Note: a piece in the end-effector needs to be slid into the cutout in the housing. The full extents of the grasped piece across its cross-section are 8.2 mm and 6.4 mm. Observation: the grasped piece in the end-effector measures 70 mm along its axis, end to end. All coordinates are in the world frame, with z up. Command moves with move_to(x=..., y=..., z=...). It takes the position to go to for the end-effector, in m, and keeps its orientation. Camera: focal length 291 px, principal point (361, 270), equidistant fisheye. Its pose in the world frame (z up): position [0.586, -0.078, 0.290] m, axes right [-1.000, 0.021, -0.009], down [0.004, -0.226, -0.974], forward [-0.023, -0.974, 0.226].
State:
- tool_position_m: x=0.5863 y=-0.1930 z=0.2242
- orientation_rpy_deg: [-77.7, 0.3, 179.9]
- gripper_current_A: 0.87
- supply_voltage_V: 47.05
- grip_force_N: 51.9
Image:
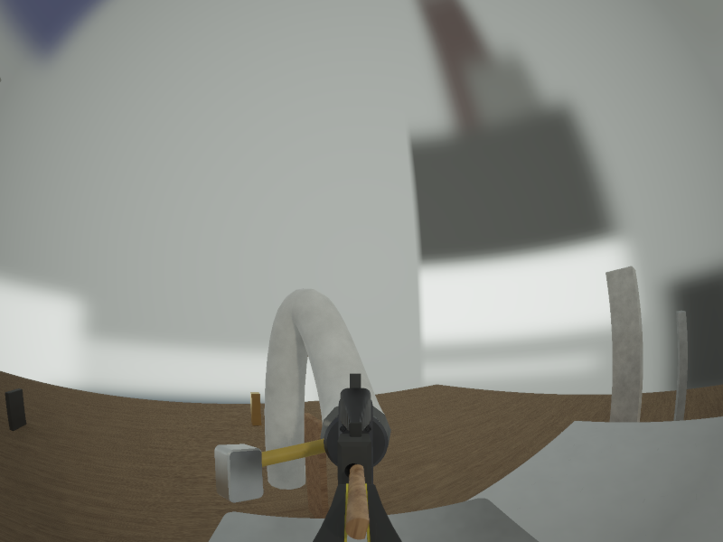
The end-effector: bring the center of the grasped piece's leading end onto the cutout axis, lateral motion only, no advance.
move_to(x=0.5885, y=-0.1928, z=0.2230)
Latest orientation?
[-77.7, 0.3, 179.9]
